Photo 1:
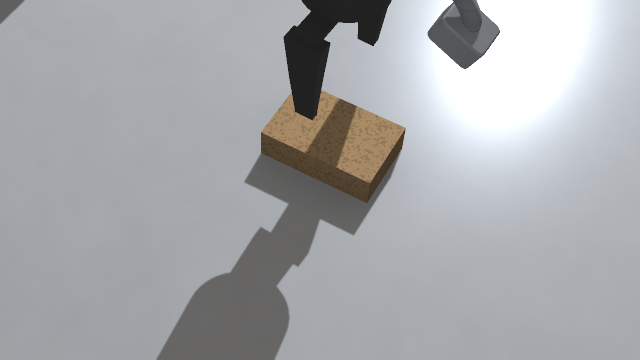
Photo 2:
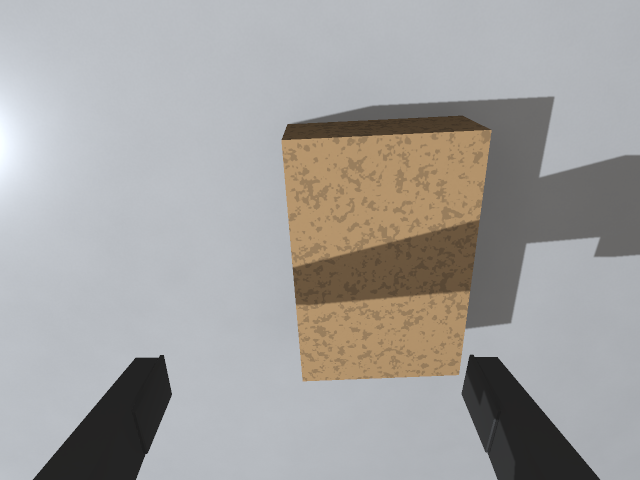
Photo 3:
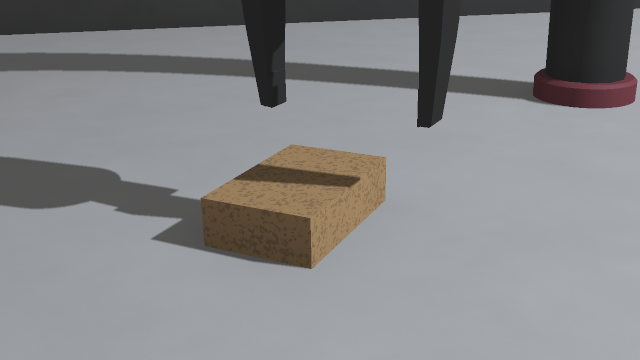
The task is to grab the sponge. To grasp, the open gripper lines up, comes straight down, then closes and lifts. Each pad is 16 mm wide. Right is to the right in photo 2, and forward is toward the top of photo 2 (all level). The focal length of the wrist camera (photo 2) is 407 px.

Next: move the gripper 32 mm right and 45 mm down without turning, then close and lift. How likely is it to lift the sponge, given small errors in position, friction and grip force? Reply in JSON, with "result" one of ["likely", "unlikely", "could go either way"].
{"result": "likely"}

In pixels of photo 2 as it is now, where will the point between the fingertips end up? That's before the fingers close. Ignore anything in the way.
(396, 291)

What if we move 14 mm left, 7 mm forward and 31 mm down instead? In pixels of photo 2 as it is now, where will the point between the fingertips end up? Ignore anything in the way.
(279, 296)
